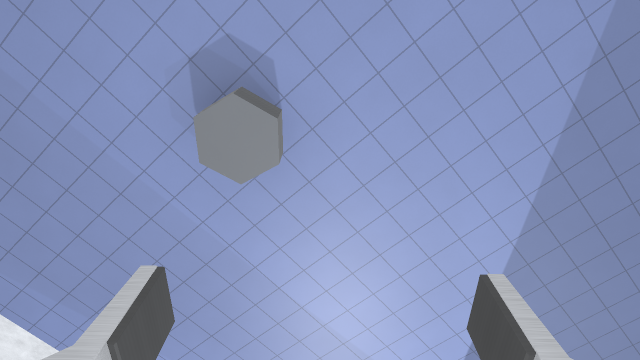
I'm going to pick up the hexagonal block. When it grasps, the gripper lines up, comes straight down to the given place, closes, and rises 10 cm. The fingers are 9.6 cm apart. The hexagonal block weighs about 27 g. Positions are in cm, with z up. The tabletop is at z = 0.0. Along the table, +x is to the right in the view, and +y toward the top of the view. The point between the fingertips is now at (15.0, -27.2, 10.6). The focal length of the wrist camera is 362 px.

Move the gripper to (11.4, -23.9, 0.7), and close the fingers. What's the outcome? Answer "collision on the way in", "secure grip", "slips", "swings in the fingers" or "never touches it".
secure grip

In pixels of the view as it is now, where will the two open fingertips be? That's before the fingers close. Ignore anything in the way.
(165, 114) and (345, 118)

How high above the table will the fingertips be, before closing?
0.7 cm

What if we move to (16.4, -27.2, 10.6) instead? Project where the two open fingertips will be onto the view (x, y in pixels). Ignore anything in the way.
(215, 294) and (517, 302)

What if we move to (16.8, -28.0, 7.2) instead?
(249, 253) and (482, 259)

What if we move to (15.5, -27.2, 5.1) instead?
(227, 210) and (438, 215)
